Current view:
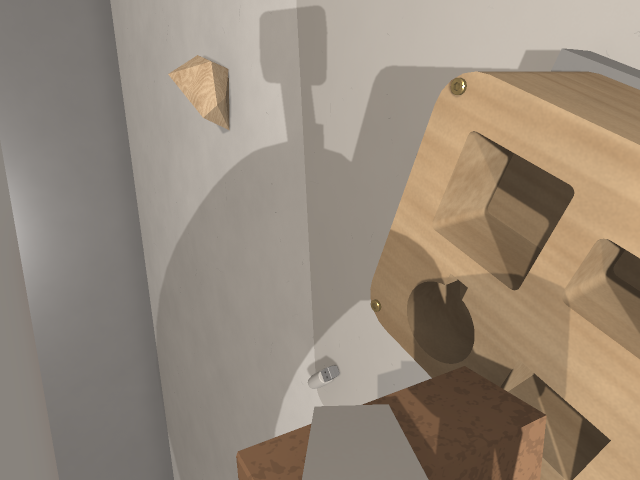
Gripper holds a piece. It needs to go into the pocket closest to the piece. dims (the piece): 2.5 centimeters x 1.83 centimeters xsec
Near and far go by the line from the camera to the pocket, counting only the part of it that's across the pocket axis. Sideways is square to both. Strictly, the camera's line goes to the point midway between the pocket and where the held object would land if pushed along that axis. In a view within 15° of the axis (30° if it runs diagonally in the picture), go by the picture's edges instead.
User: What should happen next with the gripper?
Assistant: Swing the piece's tail end 7° down in the image and 5° closer to the camera, pivoting on its tip. Turn it 24° clockwise, as seen from its tail end. Shift the piece 5.7 mm down in the image and 2.6 mm closer to the camera. Then push it straight in.
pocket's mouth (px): (543, 420)
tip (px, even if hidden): (501, 419)
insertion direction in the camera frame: [0.79, -0.20, 0.58]
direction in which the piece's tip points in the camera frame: [0.88, -0.16, 0.45]
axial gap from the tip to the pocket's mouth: 8.9 mm
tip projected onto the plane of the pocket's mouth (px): (521, 405)
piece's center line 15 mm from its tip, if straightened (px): (464, 446)
